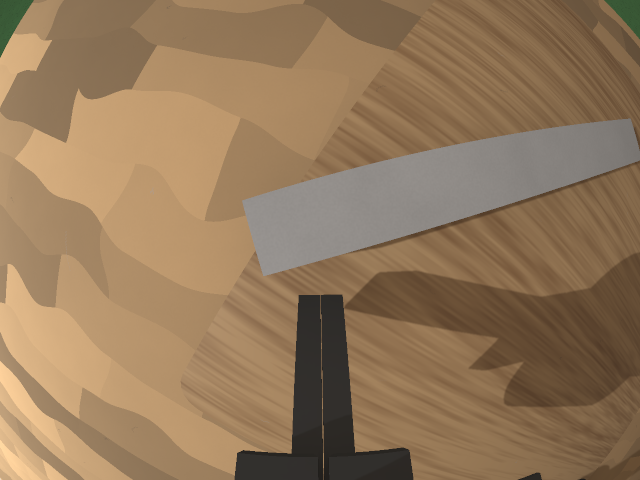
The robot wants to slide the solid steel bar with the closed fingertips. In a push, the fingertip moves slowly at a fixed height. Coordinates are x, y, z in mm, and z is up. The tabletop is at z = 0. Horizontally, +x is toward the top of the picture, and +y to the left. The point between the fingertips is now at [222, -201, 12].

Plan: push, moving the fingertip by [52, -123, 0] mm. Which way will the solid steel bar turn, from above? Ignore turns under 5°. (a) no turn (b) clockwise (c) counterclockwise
a
